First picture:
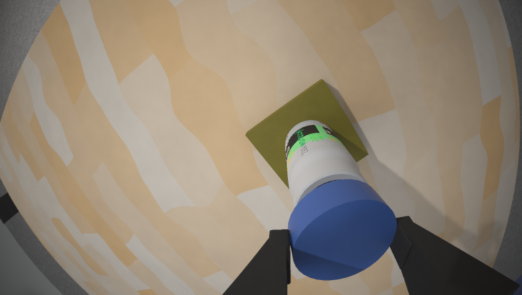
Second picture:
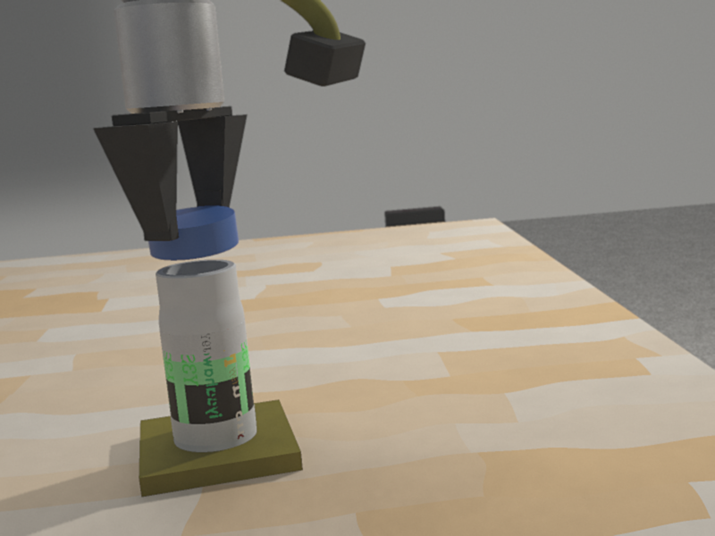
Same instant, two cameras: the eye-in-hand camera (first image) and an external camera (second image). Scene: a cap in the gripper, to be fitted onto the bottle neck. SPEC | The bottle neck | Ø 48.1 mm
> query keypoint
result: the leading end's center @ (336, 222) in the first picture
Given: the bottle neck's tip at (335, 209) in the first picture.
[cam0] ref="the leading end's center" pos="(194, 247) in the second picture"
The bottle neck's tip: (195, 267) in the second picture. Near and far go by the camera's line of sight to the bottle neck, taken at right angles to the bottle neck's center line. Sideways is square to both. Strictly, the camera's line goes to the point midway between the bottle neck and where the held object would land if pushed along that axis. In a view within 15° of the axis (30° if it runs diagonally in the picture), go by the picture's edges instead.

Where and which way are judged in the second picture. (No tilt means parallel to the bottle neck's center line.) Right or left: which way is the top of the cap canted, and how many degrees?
Left, 2.2 degrees
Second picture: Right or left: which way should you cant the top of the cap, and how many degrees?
Right, 2.2 degrees
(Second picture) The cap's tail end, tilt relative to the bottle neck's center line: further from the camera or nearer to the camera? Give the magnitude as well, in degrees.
Nearer, 4.8°
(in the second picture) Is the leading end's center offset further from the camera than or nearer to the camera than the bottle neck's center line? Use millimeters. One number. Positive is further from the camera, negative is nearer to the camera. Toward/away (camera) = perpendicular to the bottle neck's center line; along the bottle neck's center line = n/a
2
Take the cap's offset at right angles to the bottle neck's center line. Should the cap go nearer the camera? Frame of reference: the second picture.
Yes
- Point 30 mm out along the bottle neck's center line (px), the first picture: (347, 245)
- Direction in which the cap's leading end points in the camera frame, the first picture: [-0.02, -0.34, 0.94]
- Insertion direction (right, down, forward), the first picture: [0.07, -0.35, 0.93]
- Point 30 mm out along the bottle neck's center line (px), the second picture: (189, 218)
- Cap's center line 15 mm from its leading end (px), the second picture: (191, 223)
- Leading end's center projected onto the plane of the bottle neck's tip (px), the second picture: (197, 266)
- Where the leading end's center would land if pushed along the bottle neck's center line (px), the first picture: (332, 209)
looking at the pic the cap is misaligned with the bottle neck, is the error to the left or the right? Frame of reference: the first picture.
to the left
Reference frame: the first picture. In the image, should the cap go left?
No
